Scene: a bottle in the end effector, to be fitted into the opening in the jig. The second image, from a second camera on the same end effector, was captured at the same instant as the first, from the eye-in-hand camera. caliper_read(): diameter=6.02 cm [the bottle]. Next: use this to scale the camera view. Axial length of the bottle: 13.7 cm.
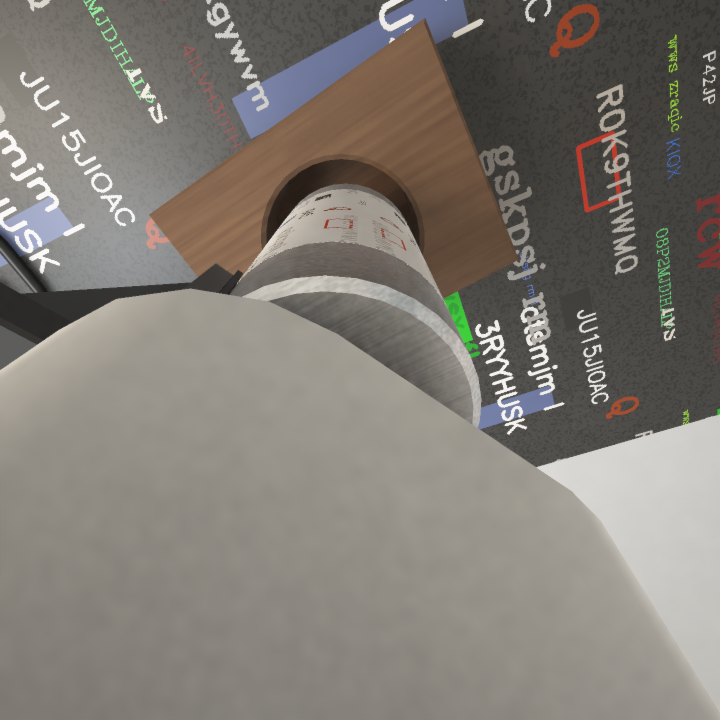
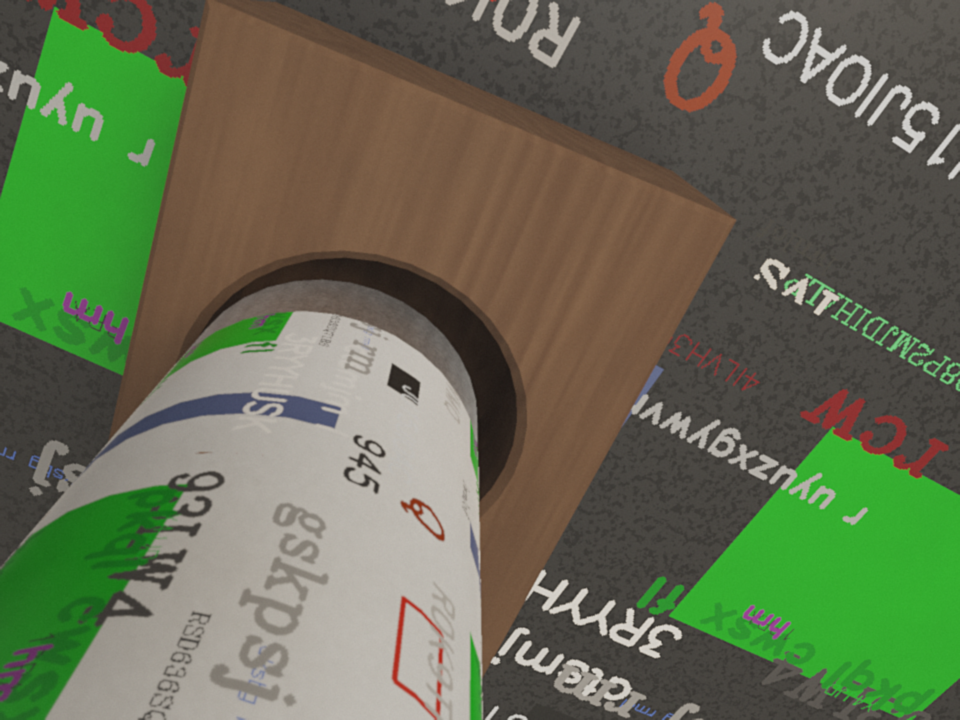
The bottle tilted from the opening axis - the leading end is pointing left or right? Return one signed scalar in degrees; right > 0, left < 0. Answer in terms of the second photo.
0

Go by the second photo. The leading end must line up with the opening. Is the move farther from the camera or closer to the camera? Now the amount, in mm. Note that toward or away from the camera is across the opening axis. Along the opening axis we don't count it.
1 mm farther

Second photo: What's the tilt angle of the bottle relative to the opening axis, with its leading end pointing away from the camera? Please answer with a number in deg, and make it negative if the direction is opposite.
0

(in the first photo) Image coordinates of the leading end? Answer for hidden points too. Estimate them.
[346, 254]

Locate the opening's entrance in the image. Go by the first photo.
[342, 245]

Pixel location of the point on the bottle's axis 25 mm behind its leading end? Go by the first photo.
[344, 271]

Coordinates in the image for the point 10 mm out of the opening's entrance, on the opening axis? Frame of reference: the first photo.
[342, 251]

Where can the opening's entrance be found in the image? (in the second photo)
[351, 421]

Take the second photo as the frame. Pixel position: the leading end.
[332, 414]

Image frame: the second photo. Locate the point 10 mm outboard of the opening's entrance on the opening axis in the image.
[344, 446]

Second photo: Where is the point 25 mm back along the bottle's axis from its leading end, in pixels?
[308, 483]

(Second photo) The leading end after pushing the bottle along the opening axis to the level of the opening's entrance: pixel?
[333, 412]

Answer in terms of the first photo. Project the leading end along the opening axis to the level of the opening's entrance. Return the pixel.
[346, 254]
